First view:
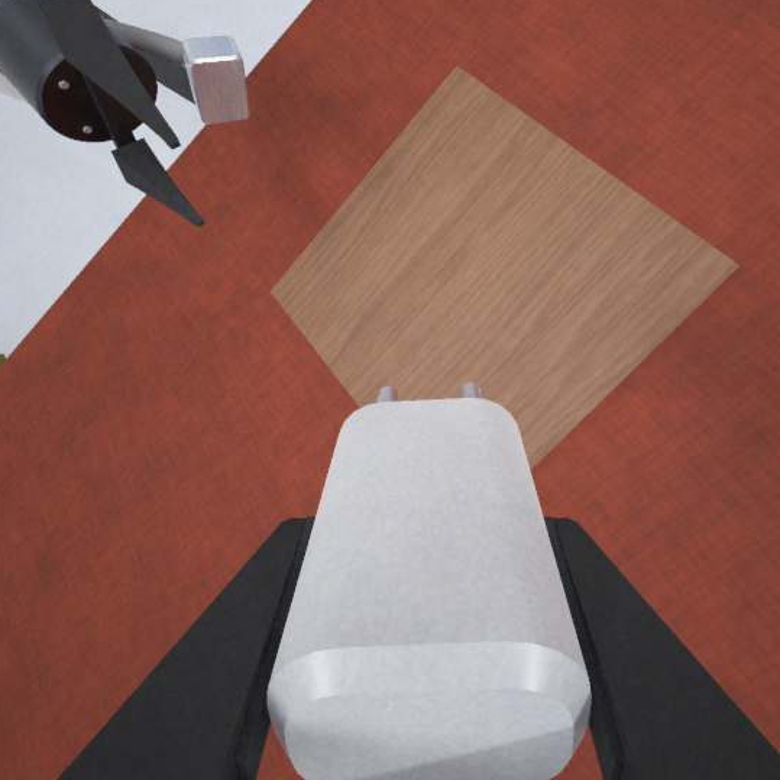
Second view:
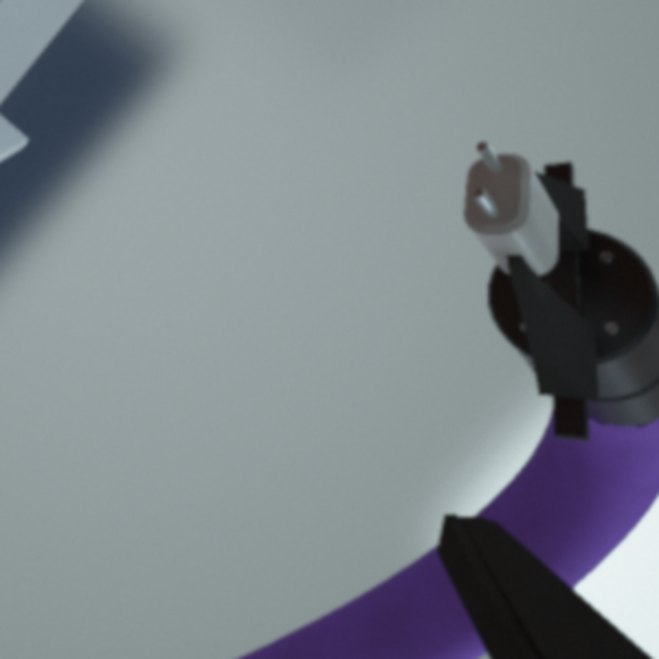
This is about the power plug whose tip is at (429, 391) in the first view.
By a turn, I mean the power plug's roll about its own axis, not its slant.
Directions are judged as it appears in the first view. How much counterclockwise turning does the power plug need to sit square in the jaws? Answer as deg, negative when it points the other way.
-3

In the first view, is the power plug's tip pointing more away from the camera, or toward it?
Away

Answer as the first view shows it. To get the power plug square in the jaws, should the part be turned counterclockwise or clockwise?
Clockwise

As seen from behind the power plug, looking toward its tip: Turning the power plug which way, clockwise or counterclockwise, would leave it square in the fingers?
Clockwise
